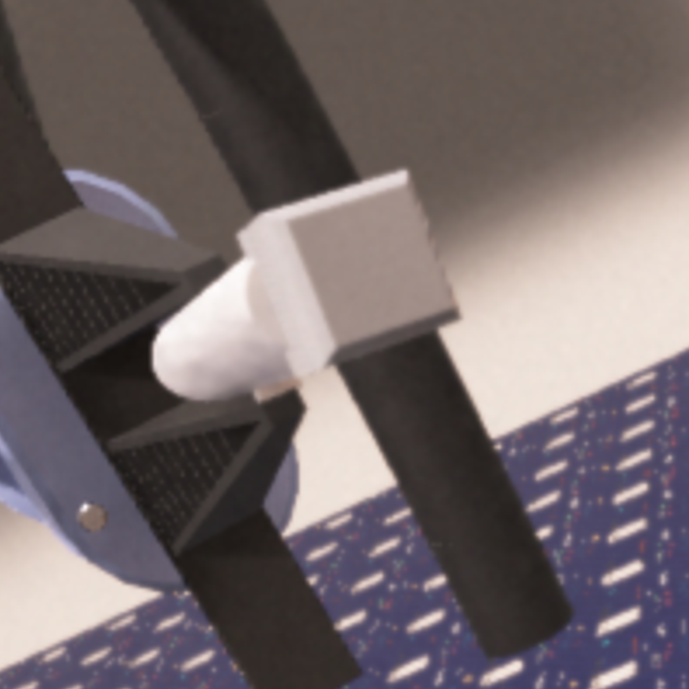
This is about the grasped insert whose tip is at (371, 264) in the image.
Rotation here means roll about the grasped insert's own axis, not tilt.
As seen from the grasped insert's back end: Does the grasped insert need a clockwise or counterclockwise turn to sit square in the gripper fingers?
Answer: clockwise
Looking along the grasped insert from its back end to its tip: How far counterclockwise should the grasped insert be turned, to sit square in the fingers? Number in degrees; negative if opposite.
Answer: -8
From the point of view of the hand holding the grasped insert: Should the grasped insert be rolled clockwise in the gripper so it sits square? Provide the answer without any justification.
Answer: yes
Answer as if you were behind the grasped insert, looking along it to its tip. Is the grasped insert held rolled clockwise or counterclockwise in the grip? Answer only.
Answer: counterclockwise
